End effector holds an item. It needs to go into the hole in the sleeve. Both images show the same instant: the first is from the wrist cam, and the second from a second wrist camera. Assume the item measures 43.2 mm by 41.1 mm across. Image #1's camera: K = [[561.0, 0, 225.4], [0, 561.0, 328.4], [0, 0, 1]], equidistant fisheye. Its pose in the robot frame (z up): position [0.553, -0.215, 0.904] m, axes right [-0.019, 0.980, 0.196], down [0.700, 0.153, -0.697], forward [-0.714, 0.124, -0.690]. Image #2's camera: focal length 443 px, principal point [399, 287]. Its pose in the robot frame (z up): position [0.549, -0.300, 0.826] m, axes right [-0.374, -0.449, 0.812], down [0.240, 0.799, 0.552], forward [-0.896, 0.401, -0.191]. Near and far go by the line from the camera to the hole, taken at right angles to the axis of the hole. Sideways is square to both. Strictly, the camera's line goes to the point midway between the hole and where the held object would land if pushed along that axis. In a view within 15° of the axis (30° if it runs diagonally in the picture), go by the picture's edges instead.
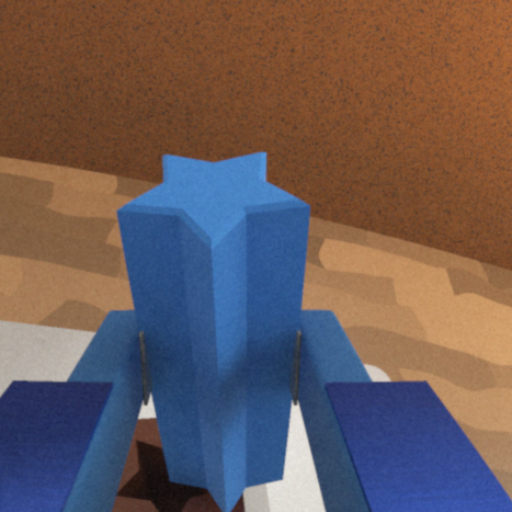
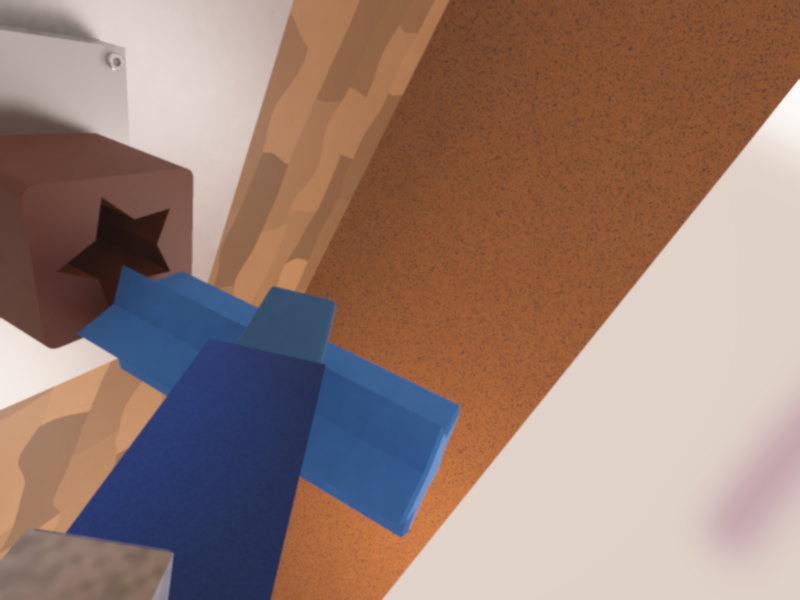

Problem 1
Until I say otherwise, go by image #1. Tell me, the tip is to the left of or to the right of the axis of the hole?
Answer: right

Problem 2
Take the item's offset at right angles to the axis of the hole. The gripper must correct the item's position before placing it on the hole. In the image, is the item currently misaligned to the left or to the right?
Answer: To the right

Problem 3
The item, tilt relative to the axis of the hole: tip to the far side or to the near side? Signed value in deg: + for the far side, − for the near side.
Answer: 0

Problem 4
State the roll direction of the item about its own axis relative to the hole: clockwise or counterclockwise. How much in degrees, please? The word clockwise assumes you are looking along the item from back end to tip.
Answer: 5° clockwise

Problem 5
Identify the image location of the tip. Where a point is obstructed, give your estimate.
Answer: [226, 467]

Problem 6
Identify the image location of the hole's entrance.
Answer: [169, 476]

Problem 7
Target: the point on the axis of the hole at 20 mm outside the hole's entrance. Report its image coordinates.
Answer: [163, 450]

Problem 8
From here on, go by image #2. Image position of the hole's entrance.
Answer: [125, 252]

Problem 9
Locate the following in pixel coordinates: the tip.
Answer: [137, 312]

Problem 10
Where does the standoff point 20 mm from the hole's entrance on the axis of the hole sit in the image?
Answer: [166, 272]

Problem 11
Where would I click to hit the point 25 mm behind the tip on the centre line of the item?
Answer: [185, 338]

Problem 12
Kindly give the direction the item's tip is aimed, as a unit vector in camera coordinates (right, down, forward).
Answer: [-0.88, -0.37, 0.30]

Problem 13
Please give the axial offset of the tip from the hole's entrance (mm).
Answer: 5

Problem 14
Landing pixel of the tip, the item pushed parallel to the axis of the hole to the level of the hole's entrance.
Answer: [128, 307]

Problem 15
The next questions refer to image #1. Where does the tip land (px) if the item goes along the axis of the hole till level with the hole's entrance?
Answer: [226, 473]
